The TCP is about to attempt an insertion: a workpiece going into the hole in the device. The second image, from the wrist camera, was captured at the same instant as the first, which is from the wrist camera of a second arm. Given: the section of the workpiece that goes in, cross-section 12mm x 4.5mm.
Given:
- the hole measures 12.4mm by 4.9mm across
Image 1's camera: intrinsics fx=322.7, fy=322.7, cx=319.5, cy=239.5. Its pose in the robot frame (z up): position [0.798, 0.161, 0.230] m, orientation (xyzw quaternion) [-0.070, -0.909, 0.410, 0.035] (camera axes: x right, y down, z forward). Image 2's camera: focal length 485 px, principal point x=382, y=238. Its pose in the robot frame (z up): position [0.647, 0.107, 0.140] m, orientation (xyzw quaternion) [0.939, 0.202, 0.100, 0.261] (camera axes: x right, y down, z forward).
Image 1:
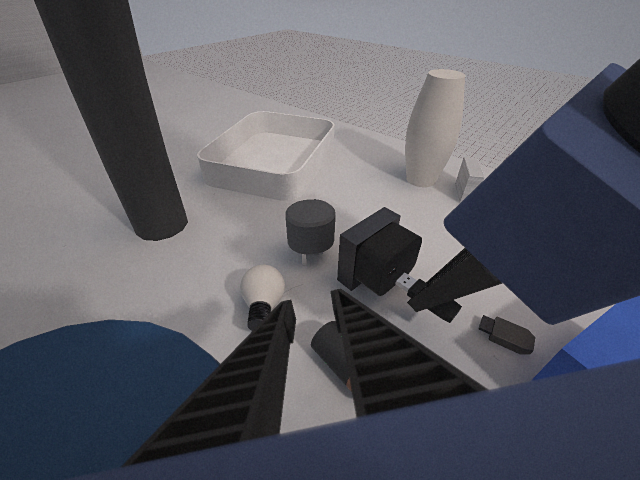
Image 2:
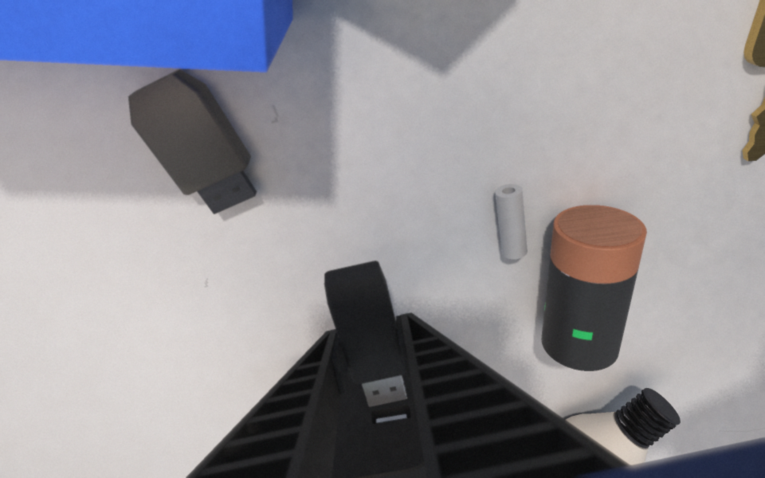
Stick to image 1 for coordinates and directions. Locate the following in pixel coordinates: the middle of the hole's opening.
x=391, y=272

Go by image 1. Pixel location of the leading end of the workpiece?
x=399, y=278

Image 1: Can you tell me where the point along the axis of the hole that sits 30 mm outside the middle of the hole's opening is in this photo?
x=423, y=294

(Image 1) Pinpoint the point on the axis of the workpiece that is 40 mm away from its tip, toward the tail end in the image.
x=446, y=308

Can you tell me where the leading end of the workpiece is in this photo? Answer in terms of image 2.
x=387, y=397

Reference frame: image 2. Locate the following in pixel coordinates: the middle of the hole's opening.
x=390, y=414

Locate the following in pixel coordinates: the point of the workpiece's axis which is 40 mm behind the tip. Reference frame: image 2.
x=358, y=297

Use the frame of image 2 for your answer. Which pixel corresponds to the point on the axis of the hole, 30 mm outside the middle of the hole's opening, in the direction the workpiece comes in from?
x=376, y=347

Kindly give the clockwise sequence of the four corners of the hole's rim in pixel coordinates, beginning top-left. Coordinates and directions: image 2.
x=371, y=411, x=409, y=404, x=411, y=417, x=371, y=424

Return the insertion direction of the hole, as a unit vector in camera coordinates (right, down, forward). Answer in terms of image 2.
[0.14, 0.83, 0.54]

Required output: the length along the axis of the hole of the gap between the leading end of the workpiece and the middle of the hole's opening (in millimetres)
7.8 mm

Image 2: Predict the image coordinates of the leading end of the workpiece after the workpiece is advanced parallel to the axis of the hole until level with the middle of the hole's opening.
x=390, y=413

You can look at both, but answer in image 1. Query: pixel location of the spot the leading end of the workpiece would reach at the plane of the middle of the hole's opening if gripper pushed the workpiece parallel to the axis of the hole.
x=391, y=272

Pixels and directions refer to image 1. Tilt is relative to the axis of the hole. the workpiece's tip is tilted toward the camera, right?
yes

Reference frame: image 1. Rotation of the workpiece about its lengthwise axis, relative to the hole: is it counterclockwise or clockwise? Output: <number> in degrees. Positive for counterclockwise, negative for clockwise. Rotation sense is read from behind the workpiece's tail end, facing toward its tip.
1

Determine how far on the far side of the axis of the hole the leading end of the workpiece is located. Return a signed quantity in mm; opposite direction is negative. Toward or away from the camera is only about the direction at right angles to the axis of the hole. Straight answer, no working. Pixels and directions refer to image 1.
0.2

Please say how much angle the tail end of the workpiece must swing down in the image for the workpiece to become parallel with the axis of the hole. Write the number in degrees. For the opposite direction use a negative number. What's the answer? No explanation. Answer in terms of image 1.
1

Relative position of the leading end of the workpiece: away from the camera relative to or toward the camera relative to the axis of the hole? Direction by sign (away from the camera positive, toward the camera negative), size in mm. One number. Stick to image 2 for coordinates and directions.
0.2
